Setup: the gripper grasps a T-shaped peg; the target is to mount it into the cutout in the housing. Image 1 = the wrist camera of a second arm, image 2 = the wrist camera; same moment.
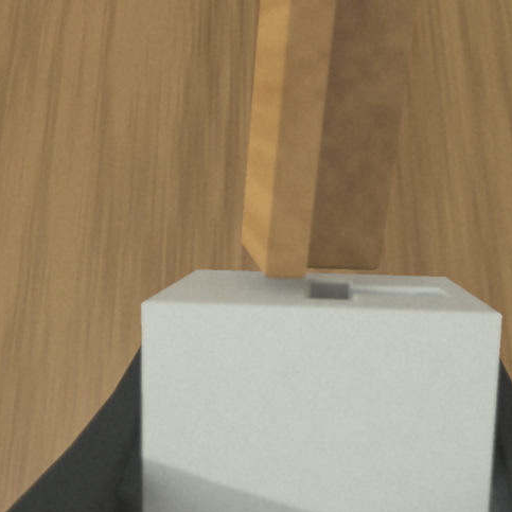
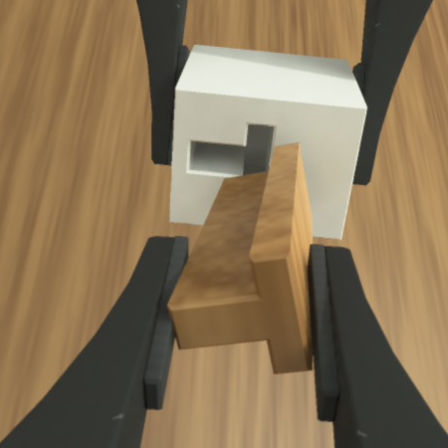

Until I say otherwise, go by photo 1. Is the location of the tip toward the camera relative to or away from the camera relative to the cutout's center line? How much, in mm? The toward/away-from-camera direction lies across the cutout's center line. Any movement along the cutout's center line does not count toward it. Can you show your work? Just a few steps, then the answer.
Photo 1: tip at [312, 262], cutout at [375, 289]
Photo 2: tip at [266, 186], cutout at [229, 160]
Let g be the gap along the axis, d the offset away from photo 1's camera, and s the offset to the right in photo 1
s ≈ -9.4 mm
In photo 1 it looks 3.7 mm out along the axis: 0.99 g + 0.14 d + 0.01 s = 3.7
In photo 2 it looks 4.7 mm out along the axis: 0.42 g + 0.91 d = 4.7
Solving: g = 3.3 mm, d = 3.6 mm
So: Away, 3.6 mm

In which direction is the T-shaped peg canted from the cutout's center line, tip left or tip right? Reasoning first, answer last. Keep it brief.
Tip at [312, 262]
30 mm back along its center line: [336, 52]
If it were straight, that would be at [318, 55]
The difference has a component of 18.8 px right
At about 7.11 px/mm, that's 18.8 / 7.11 = 2.6 mm
Its rear end leans asin(2.6 / 30) = 5° that way, so its tip points left
So: Left

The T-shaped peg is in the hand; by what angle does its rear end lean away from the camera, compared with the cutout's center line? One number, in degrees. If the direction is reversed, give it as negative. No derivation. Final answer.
-8

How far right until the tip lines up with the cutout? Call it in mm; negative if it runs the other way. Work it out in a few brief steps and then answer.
Tip at [312, 262], cutout at [375, 289]
Gap along the axis ≈ 3.2 mm
Pushed straight in, it lands at [311, 284]
Its miss has a component of 63.7 px left
Scale that way ≈ 6.79 px/mm
Offset = 63.7 / 6.79 = 9.4 mm
So: 9.4

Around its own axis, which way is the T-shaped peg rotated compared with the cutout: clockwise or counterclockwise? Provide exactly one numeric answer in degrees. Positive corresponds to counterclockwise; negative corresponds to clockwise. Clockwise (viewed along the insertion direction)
17

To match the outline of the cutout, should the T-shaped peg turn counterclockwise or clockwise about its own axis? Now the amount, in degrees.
Clockwise, 17°
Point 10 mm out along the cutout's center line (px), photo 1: [378, 220]
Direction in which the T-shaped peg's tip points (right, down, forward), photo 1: [-0.10, 0.95, 0.29]
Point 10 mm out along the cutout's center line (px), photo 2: [226, 179]
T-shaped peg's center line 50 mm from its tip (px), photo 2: [244, 284]
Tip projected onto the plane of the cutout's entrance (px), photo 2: [266, 179]
